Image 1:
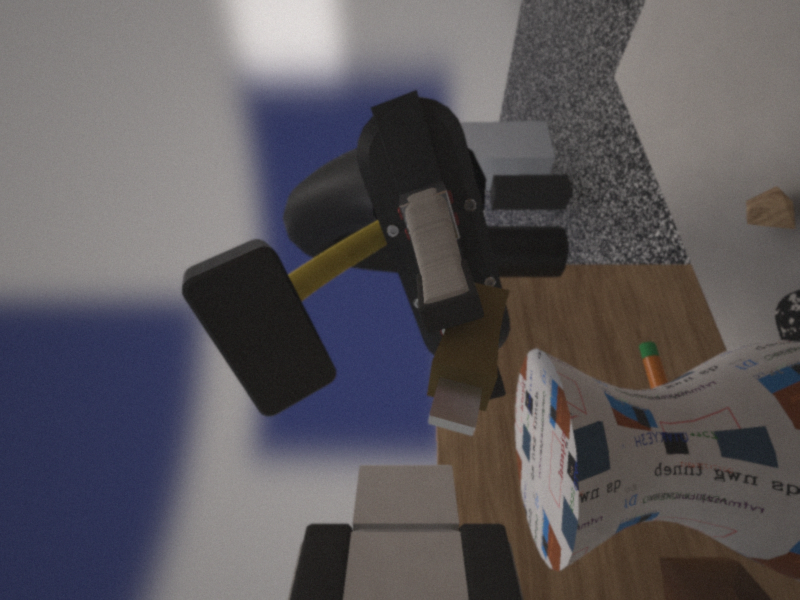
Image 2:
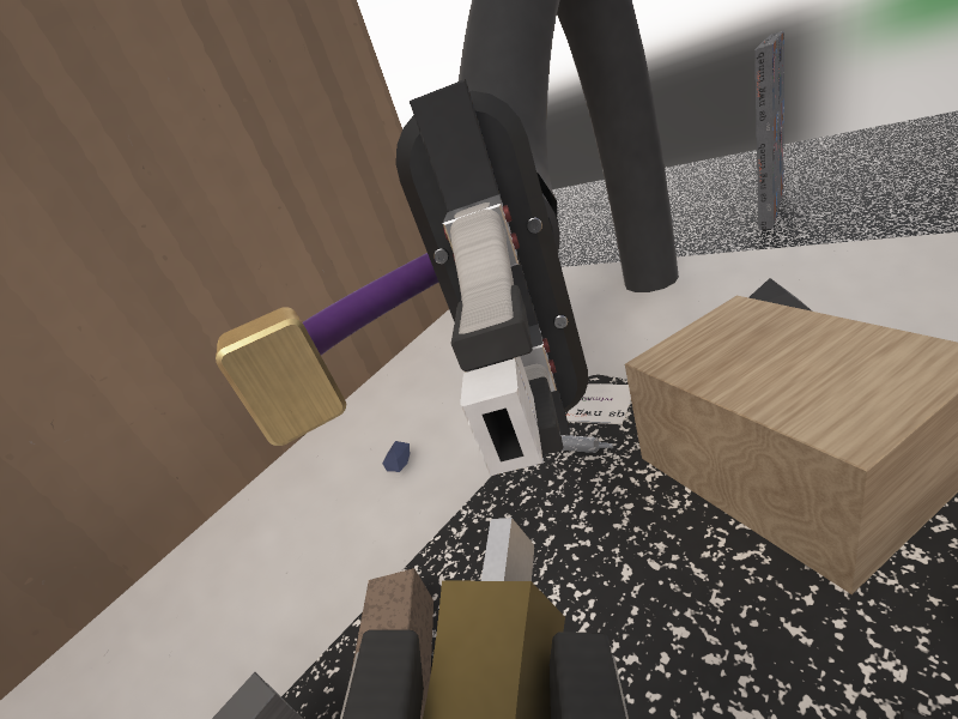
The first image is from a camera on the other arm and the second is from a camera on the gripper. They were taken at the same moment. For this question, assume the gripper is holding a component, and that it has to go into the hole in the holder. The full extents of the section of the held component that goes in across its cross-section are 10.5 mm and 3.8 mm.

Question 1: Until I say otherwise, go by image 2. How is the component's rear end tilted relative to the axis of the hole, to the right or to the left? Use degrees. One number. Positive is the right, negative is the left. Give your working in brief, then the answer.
Leading end at [513, 531]
20 mm back along its center line: [497, 667]
If it were straight, that would be at [519, 648]
The difference has a component of 23.8 px to the left
At about 7.29 px/mm, that's 23.8 / 7.29 = 3.3 mm
Its rear end leans asin(3.3 / 20) = 9° that way, so its leading end points to the right
Final answer: -9
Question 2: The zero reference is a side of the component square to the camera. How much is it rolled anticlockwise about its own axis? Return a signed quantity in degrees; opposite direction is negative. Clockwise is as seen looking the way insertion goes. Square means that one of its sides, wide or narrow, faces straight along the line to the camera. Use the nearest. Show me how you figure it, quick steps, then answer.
Across its leading end, its midline runs from [503, 532] to [523, 531]
Square to the camera, that would run from [503, 530] to [523, 533]
So it's rolled about 25° anticlockwise
Final answer: +25
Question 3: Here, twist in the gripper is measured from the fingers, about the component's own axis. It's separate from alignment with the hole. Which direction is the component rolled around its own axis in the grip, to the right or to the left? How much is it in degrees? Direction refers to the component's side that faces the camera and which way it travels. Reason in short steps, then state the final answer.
Across its leading end, its midline runs from [503, 532] to [523, 531]
Square in the fingers, that would run from [503, 530] to [523, 533]
So it's rolled about 25° to the left
Final answer: 25 deg left
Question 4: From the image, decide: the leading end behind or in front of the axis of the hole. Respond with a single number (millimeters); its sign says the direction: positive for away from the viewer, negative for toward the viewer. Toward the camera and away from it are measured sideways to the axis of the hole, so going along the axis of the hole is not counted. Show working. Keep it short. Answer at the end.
Image 2: leading end at [513, 531], hole at [503, 435]
Image 1: leading end at [451, 425], hole at [405, 482]
Let g be the gap along the axis, d the offset away from image 2's camera, and s the offset to the right in image 2
s ≈ 1.0 mm
In image 2 it looks 16.2 mm out along the axis: 0.59 g + 0.81 d - 0.01 s = 16.2
In image 1 it looks 10.1 mm across the axis (right is positive): 0.97 d + 0.26 s = 10.1
Solving: g = 13.5 mm, d = 10.1 mm
Final answer: +10.1
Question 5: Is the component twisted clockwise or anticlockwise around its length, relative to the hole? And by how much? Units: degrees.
5 deg anticlockwise
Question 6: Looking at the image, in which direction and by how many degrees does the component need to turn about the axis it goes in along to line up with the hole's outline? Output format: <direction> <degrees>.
clockwise 5
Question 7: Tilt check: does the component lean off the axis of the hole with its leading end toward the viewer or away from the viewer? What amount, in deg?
19 deg toward
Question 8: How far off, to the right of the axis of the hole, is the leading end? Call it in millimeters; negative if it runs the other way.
+1.0
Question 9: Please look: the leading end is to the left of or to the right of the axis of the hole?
right
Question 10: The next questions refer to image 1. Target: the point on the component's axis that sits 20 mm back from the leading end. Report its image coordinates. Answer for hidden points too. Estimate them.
[466, 359]
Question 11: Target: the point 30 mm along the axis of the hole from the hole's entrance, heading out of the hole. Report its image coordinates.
[405, 383]
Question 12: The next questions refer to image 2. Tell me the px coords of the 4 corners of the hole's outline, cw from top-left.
[481, 414], [506, 407], [524, 456], [500, 462]
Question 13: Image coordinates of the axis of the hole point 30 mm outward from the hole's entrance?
[508, 574]
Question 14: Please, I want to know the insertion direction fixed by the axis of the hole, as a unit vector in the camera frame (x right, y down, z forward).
[0.01, -0.47, 0.88]
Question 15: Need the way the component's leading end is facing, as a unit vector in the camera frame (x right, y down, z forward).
[0.15, -0.74, 0.66]
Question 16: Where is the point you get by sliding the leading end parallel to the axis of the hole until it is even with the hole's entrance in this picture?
[510, 478]
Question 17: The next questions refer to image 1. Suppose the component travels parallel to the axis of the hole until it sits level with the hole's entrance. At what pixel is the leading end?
[458, 476]
